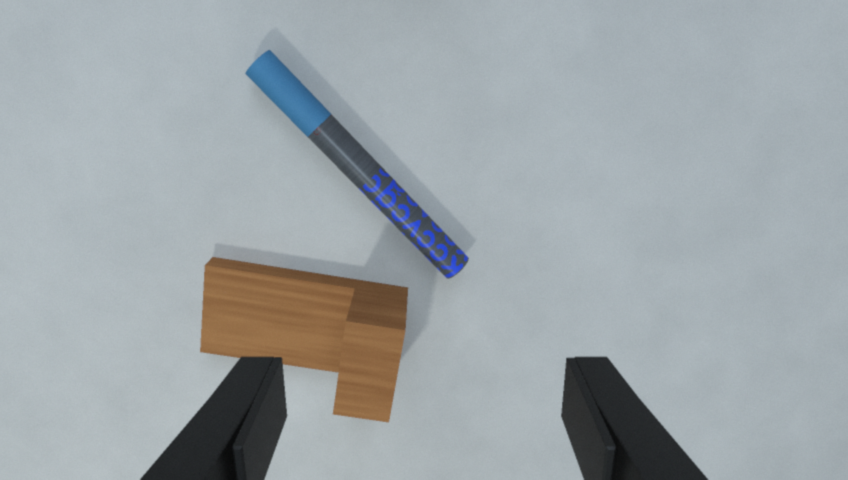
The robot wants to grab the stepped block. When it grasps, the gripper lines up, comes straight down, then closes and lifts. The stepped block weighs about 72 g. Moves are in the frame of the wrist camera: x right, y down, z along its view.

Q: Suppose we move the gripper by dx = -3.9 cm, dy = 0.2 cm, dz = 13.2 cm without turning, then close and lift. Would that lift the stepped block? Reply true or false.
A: true

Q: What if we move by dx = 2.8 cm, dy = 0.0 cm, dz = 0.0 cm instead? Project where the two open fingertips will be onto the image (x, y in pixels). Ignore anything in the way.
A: (388, 386) and (666, 386)

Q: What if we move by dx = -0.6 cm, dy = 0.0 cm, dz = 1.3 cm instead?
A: (276, 375) and (533, 376)
